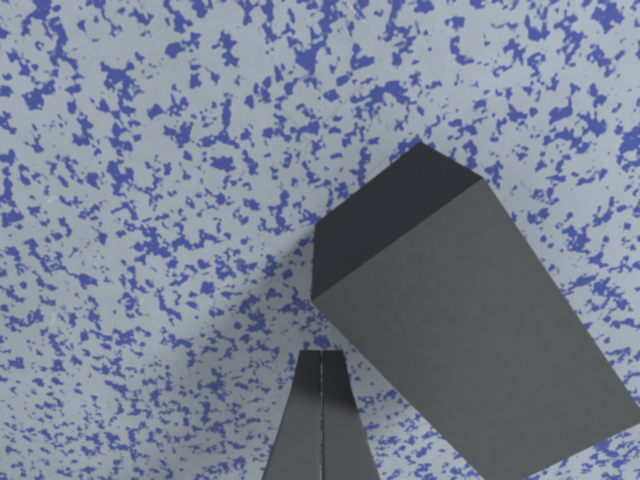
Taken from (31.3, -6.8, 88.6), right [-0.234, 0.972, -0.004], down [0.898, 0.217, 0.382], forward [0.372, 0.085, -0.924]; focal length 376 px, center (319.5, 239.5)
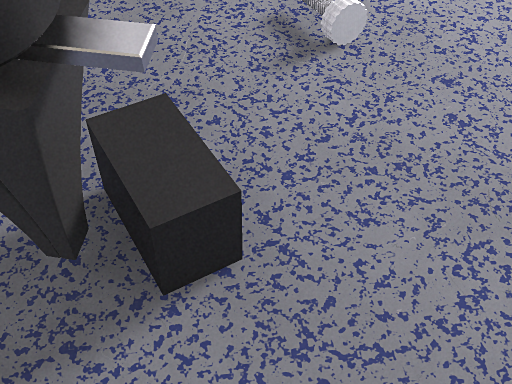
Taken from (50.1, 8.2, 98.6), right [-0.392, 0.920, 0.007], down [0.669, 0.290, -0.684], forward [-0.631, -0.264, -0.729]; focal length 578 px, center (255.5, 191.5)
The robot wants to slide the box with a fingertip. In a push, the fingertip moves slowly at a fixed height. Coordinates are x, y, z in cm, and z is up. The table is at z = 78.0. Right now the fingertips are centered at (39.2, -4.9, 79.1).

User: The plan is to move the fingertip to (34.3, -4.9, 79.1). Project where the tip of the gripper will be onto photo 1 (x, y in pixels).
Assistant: (362, 221)

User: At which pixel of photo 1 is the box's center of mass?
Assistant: (456, 307)

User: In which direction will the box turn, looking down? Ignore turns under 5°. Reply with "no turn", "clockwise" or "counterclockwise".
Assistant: clockwise

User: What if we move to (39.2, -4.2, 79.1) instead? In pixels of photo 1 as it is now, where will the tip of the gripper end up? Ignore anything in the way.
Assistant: (342, 368)

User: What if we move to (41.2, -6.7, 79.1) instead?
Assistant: (254, 401)
